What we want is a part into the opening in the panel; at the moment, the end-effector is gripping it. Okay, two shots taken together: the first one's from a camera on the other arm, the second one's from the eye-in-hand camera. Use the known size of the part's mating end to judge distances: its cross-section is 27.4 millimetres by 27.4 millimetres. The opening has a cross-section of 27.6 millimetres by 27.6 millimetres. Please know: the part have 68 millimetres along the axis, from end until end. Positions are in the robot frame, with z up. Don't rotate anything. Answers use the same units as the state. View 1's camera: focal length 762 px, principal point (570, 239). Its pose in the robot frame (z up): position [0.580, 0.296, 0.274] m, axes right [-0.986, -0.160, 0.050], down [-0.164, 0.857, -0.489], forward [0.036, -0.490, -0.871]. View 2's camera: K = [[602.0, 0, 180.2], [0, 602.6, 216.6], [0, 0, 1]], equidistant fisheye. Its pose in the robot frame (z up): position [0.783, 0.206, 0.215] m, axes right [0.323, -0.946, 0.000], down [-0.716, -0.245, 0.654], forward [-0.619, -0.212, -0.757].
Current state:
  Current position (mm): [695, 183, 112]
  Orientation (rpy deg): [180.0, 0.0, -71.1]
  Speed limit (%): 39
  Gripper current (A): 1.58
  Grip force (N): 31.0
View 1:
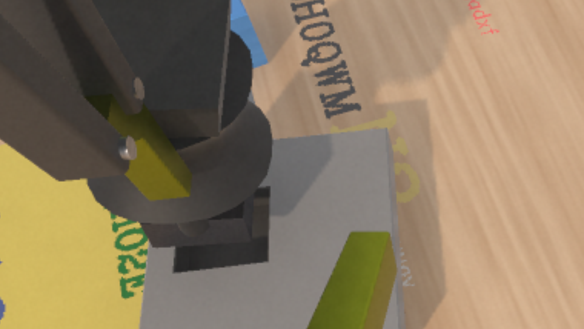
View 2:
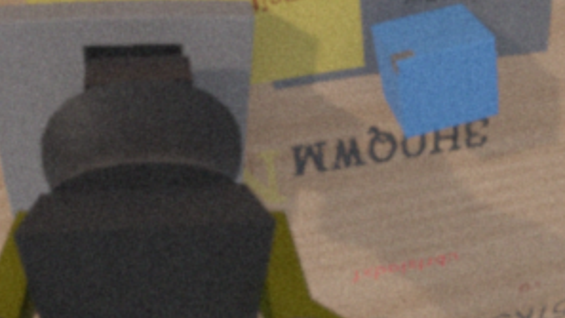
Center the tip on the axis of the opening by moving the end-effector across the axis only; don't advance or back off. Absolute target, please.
[693, 184, 112]

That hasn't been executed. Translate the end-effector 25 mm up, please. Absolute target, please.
[695, 183, 137]
